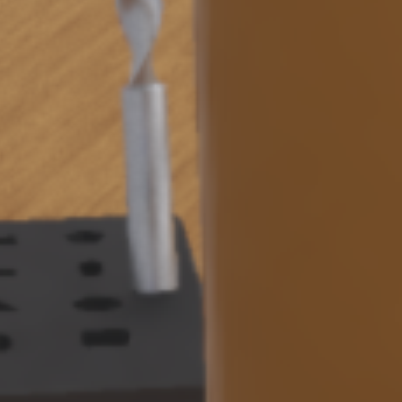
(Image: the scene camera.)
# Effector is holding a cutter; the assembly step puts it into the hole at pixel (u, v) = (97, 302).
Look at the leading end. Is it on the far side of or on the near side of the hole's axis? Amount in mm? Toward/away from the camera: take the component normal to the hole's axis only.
2 mm to the far side

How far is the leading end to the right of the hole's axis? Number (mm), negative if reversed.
10

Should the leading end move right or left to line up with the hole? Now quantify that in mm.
10 mm left

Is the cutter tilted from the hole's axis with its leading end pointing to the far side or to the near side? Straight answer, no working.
Near side

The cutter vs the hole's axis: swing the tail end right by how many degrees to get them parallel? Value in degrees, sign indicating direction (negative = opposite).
1

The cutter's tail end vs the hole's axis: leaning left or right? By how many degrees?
1° left

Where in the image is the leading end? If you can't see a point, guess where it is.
[154, 292]

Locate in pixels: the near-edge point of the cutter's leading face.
[154, 295]

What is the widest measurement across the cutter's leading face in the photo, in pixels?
37

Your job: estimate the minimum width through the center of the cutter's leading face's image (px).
5

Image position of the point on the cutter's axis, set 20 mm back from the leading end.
[148, 174]

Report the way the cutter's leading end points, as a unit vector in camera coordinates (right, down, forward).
[0.05, 1.00, -0.07]

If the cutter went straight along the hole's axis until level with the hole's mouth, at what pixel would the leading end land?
[154, 297]
